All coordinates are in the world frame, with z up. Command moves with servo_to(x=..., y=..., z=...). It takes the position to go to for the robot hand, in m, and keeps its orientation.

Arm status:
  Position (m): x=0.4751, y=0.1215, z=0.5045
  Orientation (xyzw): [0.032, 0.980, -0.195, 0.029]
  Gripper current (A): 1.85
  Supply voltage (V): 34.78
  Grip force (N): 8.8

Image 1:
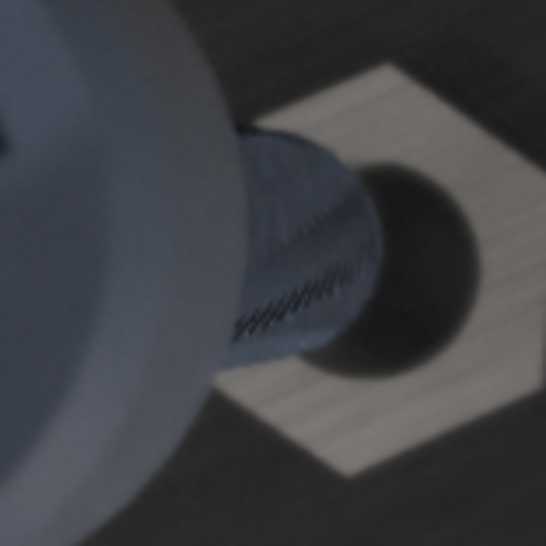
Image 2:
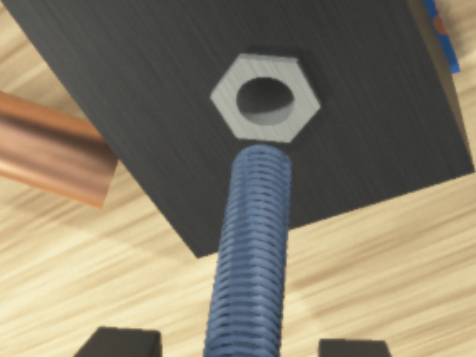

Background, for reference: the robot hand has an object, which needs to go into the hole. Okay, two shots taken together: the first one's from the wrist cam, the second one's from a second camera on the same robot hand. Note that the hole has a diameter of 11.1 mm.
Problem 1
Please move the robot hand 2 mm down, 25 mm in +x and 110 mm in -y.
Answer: servo_to(x=0.5001, y=0.0115, z=0.5025)
